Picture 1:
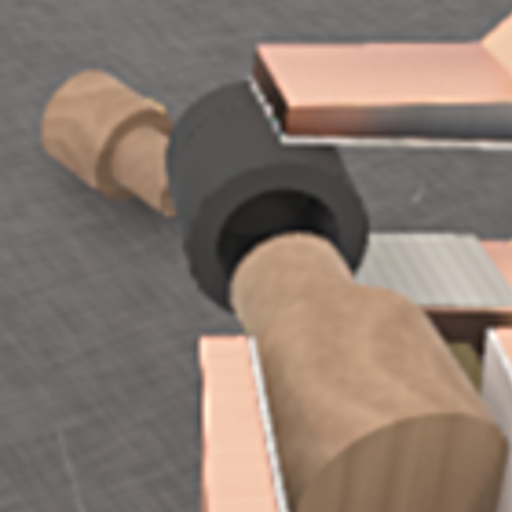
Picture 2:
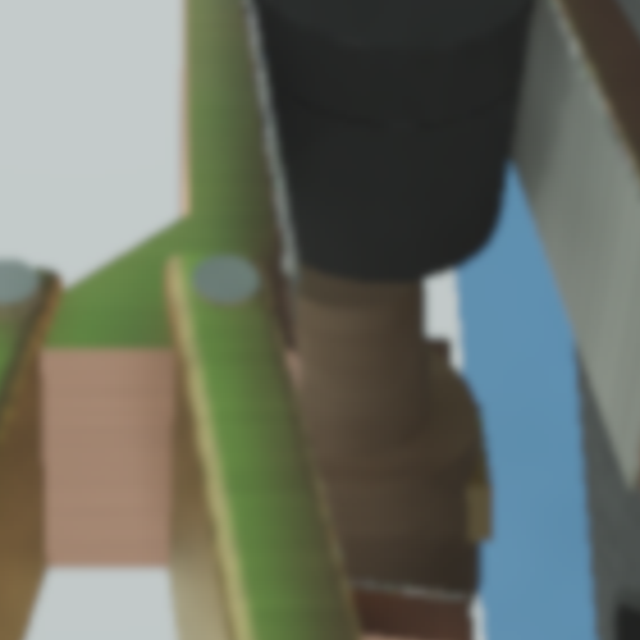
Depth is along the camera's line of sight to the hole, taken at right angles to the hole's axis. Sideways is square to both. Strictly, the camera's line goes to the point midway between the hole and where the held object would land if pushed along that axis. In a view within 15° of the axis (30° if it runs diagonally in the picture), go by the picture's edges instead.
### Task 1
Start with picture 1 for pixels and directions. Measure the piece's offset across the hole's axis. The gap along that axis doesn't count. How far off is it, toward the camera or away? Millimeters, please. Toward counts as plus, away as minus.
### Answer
+1.4 mm
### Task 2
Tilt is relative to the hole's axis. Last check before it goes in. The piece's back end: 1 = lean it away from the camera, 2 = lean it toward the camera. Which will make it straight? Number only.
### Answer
2
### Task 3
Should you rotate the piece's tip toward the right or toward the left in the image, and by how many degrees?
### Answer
Toward the right, 6°
